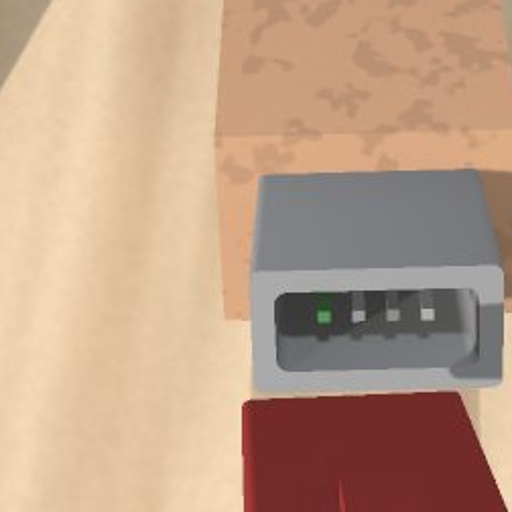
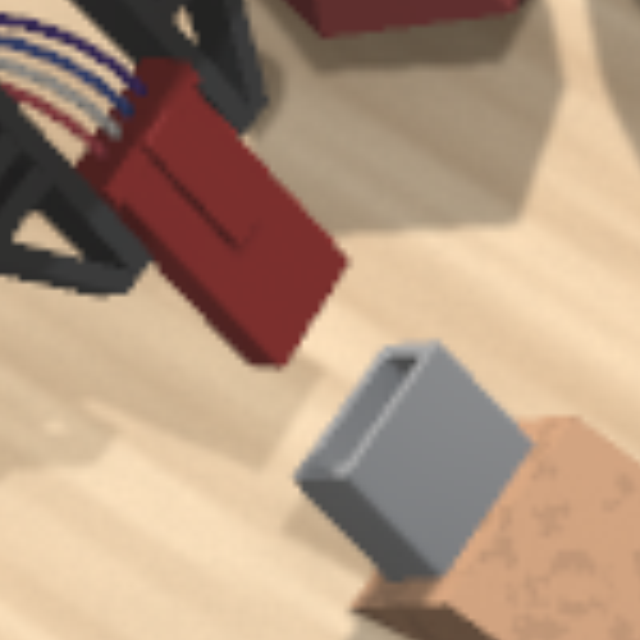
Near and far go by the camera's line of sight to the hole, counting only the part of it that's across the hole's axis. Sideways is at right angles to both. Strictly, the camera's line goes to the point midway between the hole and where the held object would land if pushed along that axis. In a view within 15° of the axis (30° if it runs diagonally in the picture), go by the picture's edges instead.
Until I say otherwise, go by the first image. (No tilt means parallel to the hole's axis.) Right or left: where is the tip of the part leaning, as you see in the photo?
left
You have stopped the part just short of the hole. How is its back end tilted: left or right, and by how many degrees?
Right, 5.1°
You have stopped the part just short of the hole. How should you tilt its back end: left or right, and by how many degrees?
Left, 5.1°
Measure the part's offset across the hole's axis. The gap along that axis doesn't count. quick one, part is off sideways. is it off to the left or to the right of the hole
to the left
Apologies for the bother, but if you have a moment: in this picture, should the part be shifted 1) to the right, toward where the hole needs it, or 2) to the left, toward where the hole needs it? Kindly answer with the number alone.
1
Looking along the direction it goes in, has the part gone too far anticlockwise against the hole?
No
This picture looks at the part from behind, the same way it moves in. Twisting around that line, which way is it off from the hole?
Clockwise.
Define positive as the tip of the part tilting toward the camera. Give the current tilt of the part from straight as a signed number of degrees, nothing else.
-10.5
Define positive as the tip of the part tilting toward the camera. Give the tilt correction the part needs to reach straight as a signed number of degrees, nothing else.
10.5
